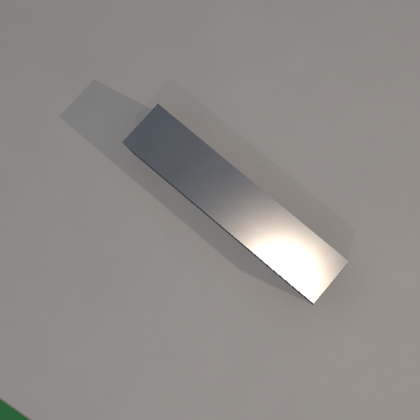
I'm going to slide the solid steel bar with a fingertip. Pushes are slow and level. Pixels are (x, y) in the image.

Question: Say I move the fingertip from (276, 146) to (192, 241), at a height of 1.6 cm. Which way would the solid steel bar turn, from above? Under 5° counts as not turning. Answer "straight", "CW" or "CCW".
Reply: CCW
